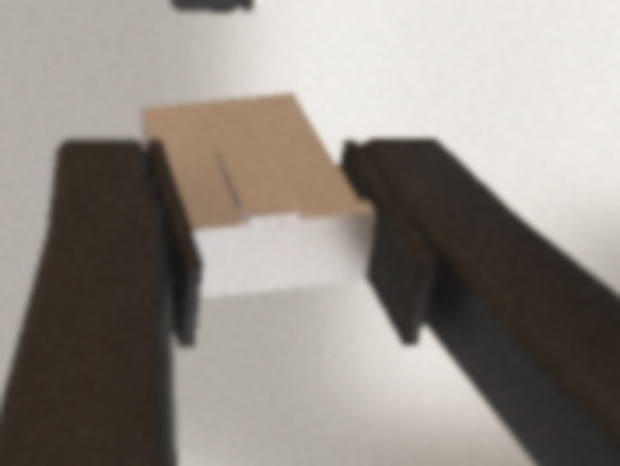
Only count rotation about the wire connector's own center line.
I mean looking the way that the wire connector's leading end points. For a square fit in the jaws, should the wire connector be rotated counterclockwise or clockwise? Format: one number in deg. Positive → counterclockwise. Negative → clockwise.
-7
